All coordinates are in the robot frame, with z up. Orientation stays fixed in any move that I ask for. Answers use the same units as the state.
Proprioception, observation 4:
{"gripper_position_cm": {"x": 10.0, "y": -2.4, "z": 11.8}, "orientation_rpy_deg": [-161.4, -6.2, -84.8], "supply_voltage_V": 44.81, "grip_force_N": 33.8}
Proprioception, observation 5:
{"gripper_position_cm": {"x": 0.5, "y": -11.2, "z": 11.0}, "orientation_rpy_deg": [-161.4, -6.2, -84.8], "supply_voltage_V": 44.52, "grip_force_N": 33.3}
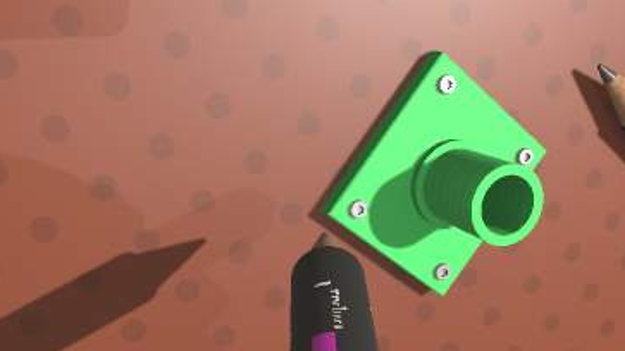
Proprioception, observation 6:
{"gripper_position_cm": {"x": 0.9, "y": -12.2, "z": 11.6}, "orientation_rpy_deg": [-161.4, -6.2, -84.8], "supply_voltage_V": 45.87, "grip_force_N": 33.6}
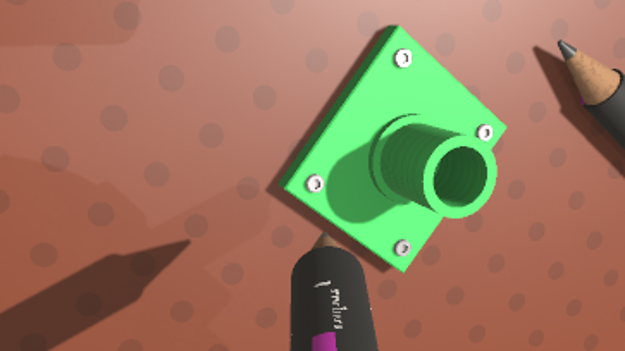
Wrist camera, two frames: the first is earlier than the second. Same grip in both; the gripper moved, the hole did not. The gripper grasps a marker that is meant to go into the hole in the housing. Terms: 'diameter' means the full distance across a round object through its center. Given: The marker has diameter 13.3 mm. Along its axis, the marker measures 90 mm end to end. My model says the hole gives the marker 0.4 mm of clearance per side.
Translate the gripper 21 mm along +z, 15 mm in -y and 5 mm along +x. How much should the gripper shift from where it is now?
{"x": 0.5, "y": -1.5, "z": 2.1}
